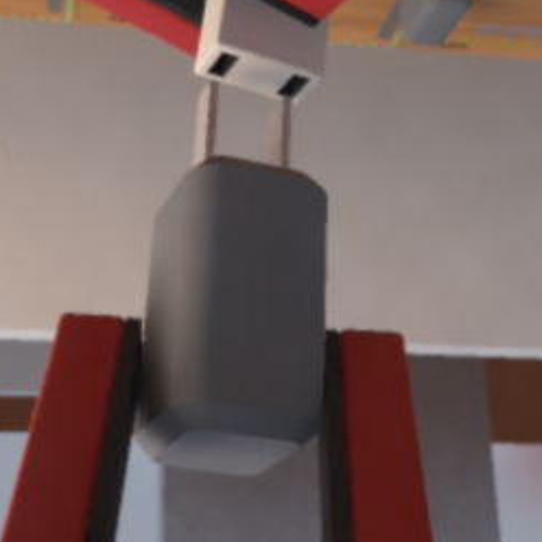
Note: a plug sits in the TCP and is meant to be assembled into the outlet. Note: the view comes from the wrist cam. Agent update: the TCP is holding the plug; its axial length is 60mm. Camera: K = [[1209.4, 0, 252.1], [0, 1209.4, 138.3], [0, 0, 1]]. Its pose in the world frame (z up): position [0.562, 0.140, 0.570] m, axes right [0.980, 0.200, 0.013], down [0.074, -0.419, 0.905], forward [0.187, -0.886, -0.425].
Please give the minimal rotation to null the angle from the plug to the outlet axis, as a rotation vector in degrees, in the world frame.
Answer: [2, -4, 0]
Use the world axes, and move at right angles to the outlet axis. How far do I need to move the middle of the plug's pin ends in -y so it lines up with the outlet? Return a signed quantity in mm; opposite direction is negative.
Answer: -2.1
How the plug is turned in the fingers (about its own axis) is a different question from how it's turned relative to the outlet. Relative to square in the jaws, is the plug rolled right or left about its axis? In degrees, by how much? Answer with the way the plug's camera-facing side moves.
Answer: Right, 18°
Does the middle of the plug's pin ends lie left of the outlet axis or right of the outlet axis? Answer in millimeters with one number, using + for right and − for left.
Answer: -1.7
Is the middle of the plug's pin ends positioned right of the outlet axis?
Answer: No
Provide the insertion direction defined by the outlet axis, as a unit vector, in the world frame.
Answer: [0.14, -0.02, -0.99]
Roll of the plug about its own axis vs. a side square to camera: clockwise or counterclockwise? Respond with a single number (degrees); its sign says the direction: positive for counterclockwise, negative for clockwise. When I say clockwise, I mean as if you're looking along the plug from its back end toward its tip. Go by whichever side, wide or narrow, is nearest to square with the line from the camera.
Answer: -18
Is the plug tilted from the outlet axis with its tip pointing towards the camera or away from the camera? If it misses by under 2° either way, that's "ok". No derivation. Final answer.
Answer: ok
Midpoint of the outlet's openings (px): (258, 76)
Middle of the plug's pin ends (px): (245, 95)
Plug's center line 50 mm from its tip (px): (228, 388)
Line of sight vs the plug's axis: 59°
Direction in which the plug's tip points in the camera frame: [0.05, -0.88, 0.48]
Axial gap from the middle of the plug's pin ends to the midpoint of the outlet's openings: 3.1 mm
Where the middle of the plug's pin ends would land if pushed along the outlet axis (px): (247, 80)
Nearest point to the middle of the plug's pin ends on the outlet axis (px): (256, 91)
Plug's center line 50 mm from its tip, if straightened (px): (202, 387)
